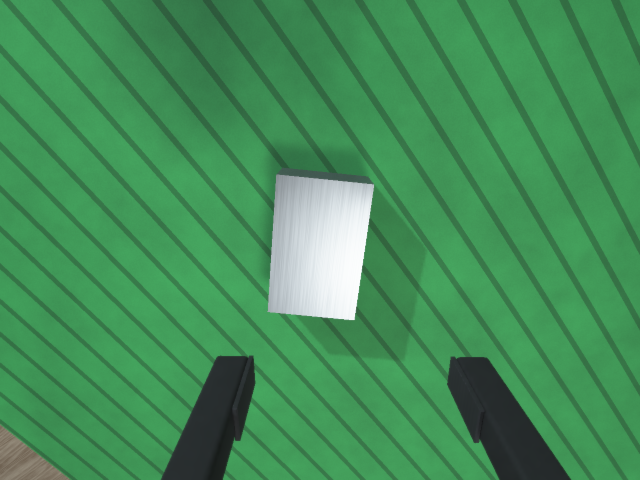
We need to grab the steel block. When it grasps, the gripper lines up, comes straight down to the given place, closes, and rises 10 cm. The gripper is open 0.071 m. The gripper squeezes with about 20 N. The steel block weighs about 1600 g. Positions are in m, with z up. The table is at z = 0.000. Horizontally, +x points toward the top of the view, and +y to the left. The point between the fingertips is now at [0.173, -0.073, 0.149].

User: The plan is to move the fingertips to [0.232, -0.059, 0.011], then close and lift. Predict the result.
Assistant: It slips out as the fingers close.

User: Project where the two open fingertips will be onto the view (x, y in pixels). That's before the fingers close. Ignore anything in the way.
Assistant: [266, 163] and [371, 163]

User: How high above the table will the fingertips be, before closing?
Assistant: 0.011 m

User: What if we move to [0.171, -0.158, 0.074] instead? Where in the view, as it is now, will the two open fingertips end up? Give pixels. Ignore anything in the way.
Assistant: [429, 286] and [556, 286]

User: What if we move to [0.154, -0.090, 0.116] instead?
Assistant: [305, 357] and [457, 358]

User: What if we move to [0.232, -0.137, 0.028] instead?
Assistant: [385, 166] and [498, 166]

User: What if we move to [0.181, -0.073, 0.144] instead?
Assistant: [256, 342] and [446, 343]
